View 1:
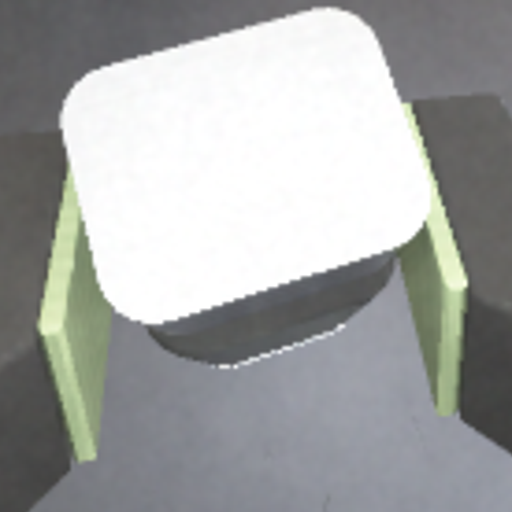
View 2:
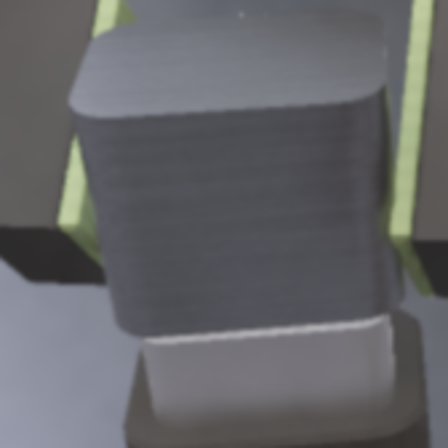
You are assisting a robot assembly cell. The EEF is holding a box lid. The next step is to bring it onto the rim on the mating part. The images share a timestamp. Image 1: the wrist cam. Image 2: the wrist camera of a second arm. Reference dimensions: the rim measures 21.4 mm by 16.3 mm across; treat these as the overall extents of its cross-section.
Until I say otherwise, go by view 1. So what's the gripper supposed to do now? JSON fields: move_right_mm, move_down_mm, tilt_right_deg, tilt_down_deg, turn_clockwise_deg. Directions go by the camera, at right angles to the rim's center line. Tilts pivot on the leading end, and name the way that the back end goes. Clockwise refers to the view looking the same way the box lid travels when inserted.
{"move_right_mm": 0.2, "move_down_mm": 0.4, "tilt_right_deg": 0, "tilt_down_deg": 0, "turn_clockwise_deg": 0}

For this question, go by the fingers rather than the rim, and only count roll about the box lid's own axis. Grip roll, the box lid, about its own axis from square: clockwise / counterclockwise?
counterclockwise

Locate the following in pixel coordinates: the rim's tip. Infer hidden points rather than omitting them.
(254, 211)

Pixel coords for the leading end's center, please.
(251, 204)

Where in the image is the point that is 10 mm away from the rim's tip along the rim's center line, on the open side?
(251, 192)

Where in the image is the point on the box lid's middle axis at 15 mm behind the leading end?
(248, 171)

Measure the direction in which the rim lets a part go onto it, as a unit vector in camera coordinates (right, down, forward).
[-0.08, 0.33, 0.94]

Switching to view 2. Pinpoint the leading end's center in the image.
(265, 272)

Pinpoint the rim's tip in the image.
(266, 285)

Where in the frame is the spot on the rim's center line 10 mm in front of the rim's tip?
(253, 189)

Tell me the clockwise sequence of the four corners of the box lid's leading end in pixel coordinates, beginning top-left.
(137, 229), (400, 209), (407, 320), (109, 345)

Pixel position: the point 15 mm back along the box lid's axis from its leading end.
(243, 122)

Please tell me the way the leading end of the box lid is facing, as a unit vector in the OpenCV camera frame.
[0.01, 0.85, 0.53]

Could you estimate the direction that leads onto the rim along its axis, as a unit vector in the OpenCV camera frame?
[0.00, 0.85, 0.53]

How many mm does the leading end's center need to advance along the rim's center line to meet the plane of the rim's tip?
2 mm

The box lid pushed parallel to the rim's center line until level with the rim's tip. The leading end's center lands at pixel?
(267, 288)

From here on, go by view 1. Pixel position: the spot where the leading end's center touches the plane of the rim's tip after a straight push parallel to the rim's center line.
(252, 207)
